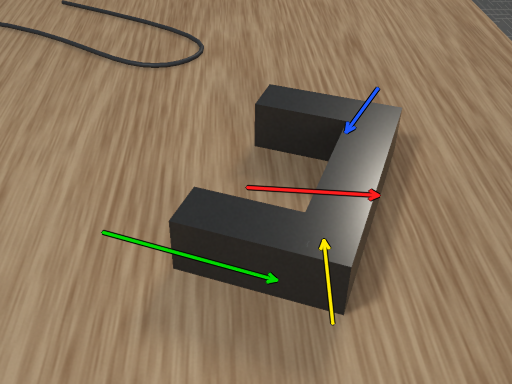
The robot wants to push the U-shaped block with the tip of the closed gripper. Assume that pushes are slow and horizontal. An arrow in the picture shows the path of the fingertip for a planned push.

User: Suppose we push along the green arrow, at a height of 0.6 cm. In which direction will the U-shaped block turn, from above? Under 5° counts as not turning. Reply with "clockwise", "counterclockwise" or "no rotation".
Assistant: counterclockwise

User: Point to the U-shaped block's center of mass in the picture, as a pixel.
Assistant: (317, 183)
